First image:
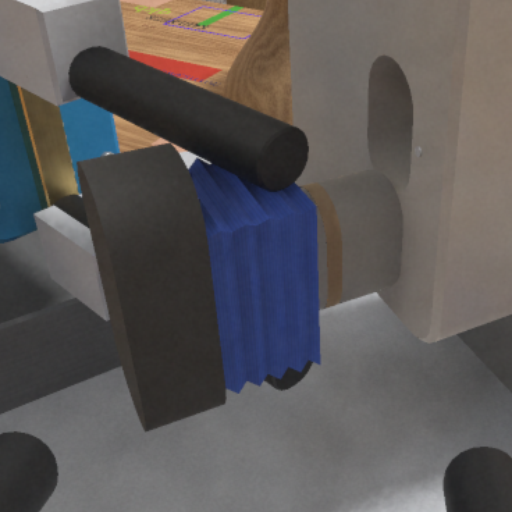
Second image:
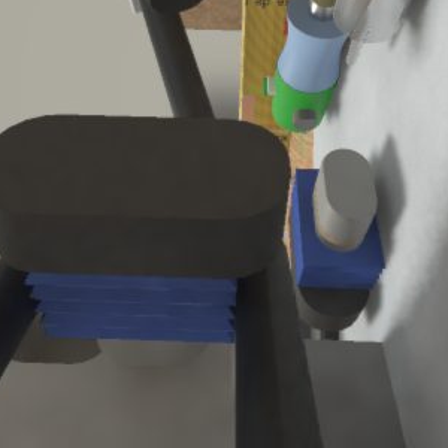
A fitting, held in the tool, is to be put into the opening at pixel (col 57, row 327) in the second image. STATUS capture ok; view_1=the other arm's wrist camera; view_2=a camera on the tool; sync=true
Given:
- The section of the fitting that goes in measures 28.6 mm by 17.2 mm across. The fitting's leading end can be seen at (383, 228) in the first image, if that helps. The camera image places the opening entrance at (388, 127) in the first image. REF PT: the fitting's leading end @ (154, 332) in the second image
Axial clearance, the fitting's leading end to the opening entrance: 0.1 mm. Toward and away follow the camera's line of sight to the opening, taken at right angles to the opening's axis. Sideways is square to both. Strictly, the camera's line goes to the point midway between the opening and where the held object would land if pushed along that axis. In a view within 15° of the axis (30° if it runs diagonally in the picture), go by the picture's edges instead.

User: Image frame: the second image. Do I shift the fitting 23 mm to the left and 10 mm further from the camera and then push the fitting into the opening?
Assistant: Yes. It's already straight, so go ahead.
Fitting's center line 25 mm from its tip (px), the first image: (278, 258)
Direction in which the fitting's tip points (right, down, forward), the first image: [0.89, -0.25, 0.39]
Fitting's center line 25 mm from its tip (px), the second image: (147, 272)
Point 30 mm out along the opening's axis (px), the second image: (34, 252)
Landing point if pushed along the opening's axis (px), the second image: (154, 333)
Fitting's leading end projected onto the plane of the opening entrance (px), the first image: (383, 228)
